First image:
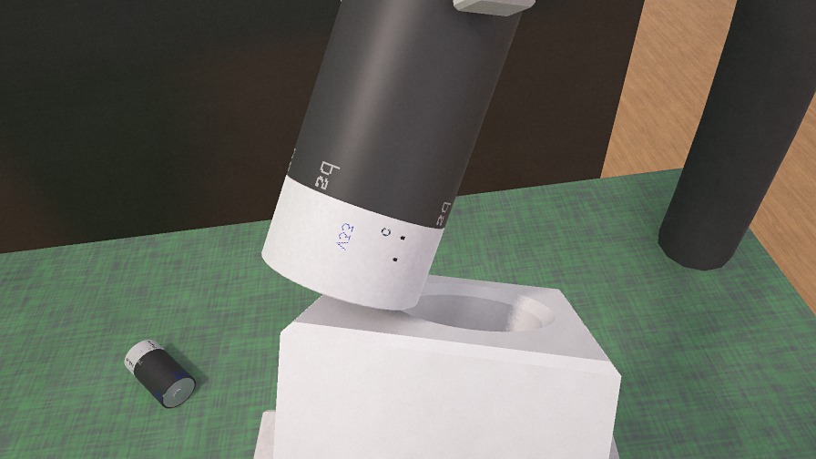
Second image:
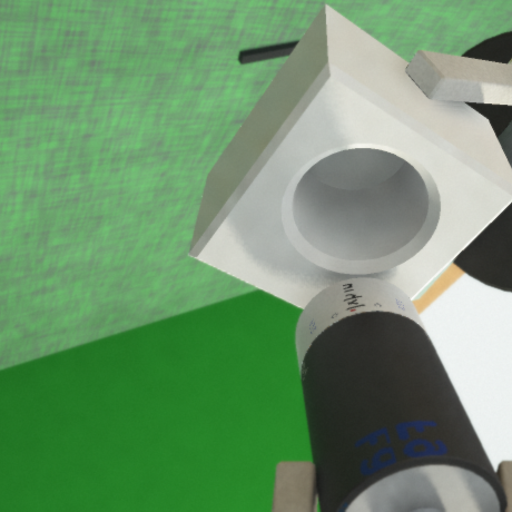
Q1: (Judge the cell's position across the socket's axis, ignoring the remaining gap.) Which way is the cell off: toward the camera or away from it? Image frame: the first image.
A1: Toward the camera, 12.5 mm.
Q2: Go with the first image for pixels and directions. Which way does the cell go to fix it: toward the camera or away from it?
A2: Away from the camera, 12.5 mm.
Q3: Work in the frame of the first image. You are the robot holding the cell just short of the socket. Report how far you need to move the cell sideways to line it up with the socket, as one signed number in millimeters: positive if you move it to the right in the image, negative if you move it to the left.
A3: +22.8 mm
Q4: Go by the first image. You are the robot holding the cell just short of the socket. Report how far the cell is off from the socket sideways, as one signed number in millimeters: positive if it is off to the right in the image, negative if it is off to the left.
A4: -22.8 mm
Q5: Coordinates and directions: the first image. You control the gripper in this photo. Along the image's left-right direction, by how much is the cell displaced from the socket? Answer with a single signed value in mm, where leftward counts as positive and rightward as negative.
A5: +22.8 mm
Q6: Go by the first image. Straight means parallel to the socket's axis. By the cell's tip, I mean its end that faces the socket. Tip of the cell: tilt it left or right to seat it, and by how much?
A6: Right by 14°
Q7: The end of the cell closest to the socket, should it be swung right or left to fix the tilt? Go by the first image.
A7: It should be swung right.
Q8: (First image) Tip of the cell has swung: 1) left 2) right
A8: 1
